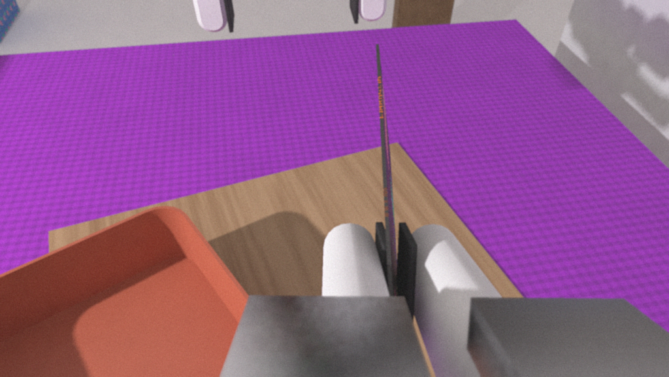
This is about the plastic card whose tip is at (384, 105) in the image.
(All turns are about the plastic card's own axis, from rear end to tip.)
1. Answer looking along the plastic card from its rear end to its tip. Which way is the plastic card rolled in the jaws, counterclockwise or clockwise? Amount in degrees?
Counterclockwise, 9.9 degrees
